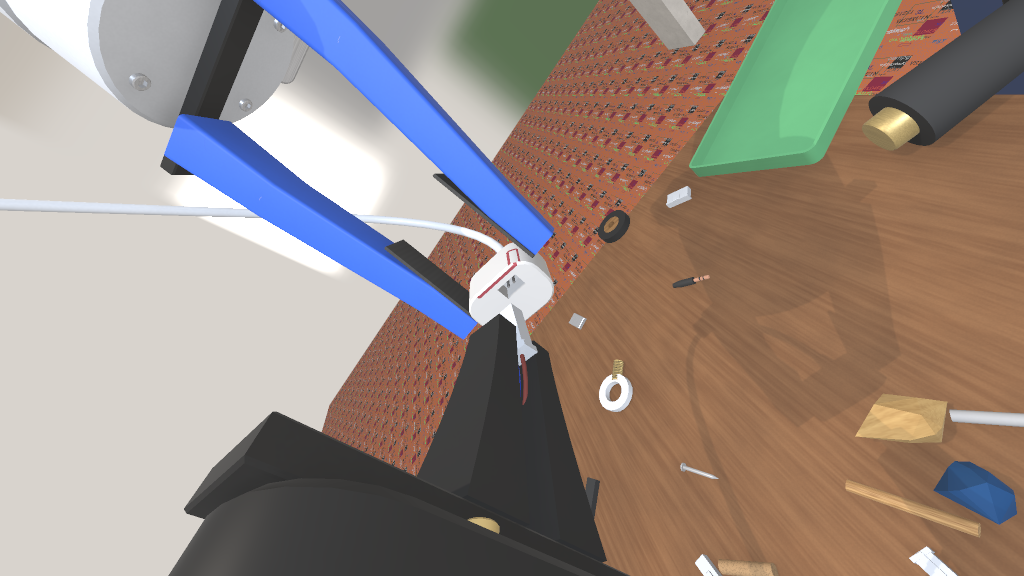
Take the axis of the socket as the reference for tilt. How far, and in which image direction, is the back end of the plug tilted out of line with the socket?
6° to the right
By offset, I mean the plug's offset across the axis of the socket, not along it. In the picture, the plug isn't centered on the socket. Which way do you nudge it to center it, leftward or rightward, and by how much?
Rightward, 3 mm
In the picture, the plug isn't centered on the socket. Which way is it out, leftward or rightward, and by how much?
Leftward, 3 mm
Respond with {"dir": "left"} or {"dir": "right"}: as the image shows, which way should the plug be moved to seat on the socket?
{"dir": "right"}
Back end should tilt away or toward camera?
toward
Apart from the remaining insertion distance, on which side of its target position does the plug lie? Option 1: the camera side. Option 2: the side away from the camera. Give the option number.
2
